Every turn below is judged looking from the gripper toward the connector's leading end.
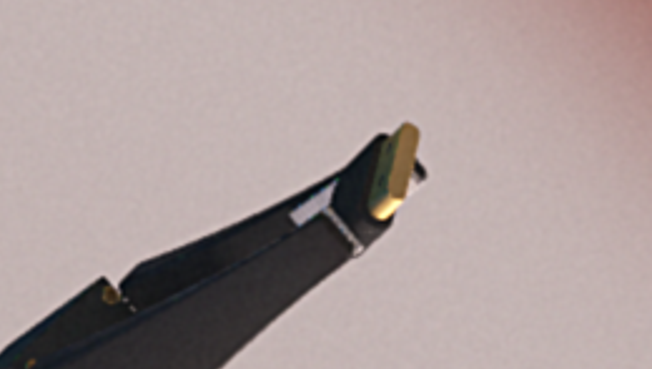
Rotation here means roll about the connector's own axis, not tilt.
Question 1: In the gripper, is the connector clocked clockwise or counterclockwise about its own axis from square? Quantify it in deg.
clockwise, 22°
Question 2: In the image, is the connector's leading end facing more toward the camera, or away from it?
toward
